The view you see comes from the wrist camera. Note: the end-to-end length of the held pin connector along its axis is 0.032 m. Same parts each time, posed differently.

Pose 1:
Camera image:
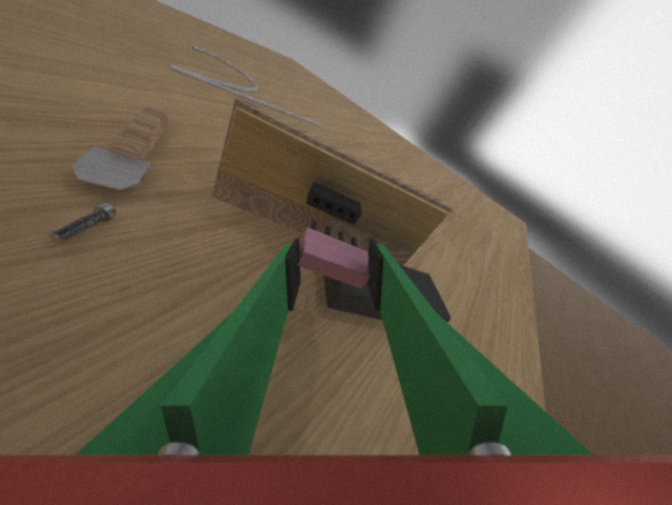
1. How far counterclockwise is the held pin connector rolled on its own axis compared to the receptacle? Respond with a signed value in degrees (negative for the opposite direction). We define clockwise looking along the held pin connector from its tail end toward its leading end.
0

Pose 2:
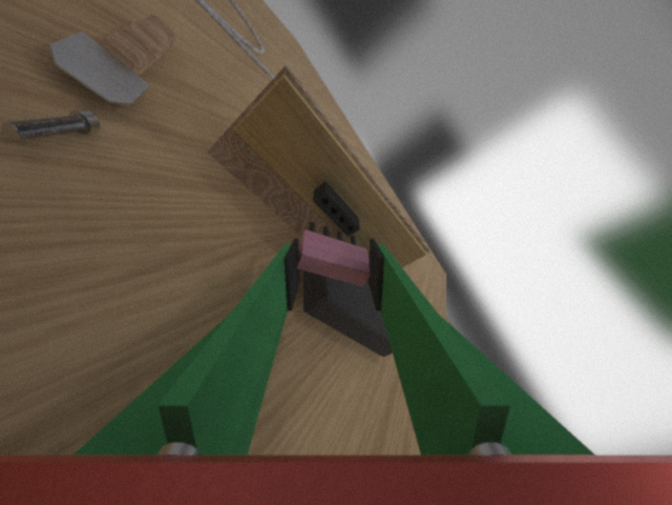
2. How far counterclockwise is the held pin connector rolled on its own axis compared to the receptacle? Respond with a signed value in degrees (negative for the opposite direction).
28

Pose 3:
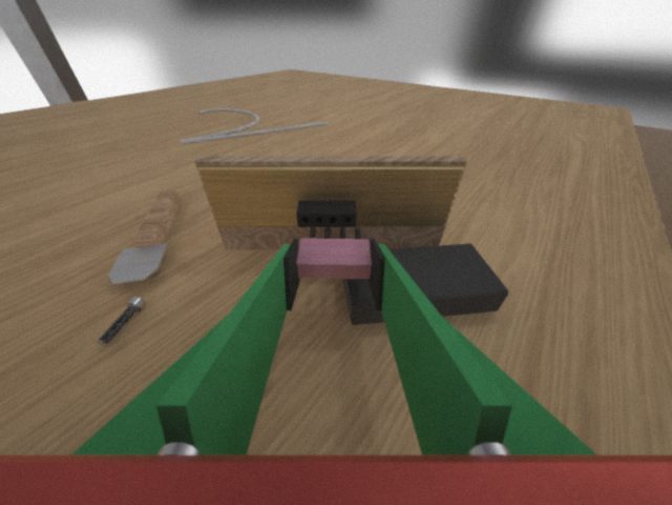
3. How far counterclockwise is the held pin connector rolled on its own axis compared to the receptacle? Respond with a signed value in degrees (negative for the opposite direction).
0

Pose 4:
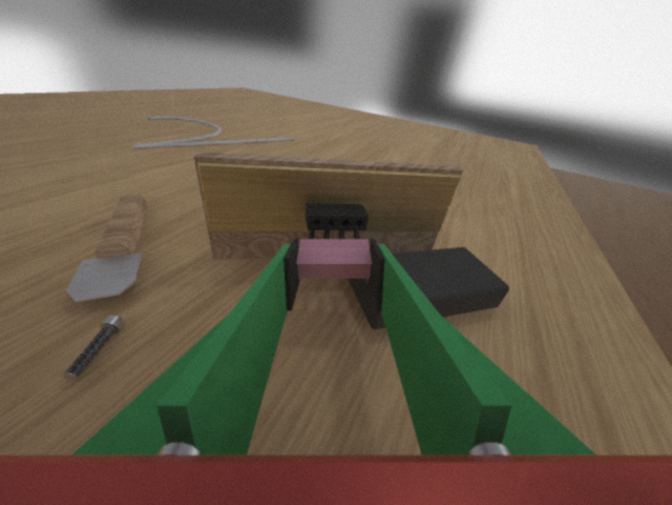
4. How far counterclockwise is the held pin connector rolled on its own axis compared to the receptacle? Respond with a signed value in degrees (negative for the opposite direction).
7

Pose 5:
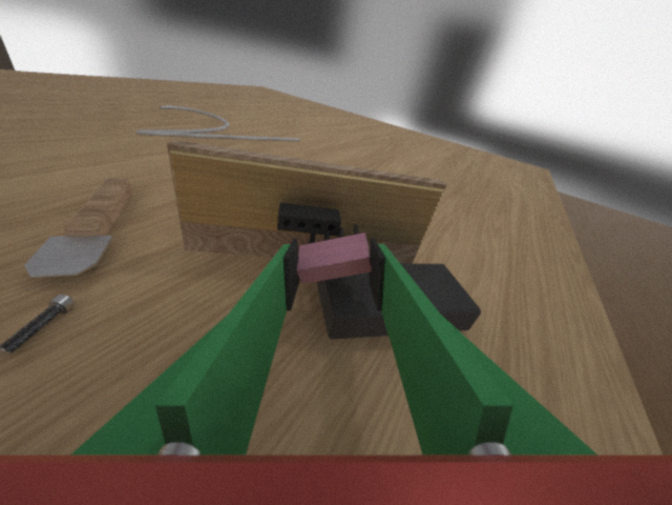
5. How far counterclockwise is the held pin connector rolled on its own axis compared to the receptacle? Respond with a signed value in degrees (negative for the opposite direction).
24

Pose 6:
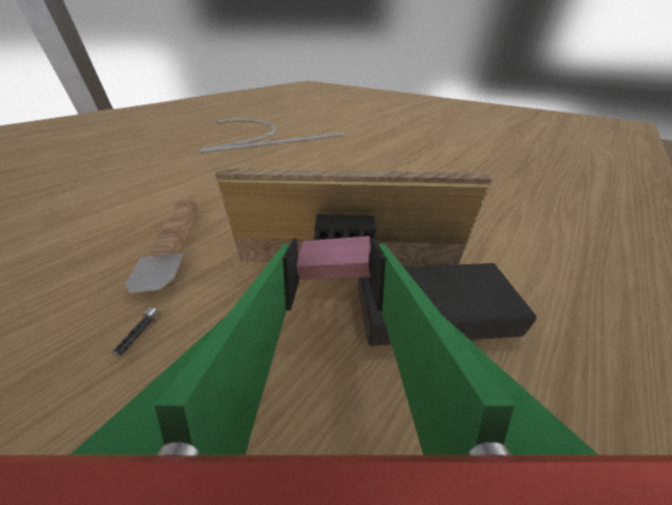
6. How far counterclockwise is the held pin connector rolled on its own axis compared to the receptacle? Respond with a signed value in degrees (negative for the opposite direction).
11

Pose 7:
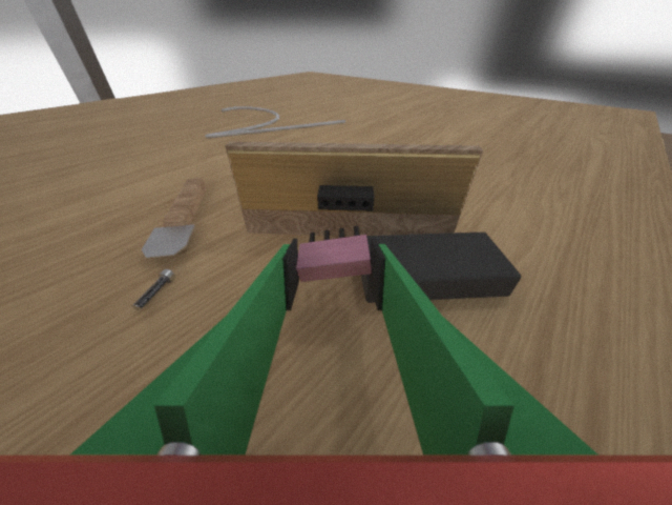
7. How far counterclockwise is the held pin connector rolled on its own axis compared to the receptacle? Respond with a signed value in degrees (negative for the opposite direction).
10

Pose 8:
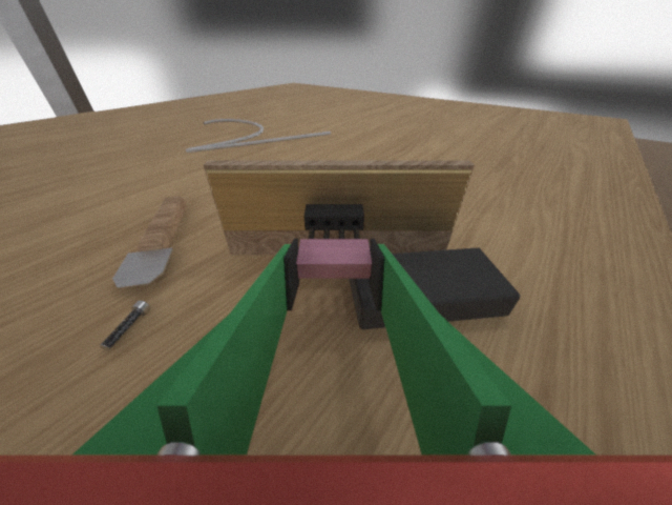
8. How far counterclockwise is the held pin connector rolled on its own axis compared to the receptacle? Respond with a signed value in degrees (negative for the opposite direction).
0
